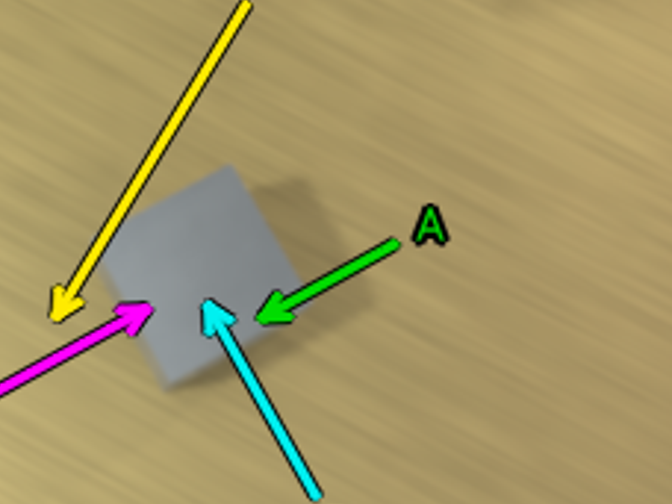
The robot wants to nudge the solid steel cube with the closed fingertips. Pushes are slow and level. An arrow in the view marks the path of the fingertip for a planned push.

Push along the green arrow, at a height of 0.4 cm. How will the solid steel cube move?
It slides, and turns clockwise by about 25° (seen from above).
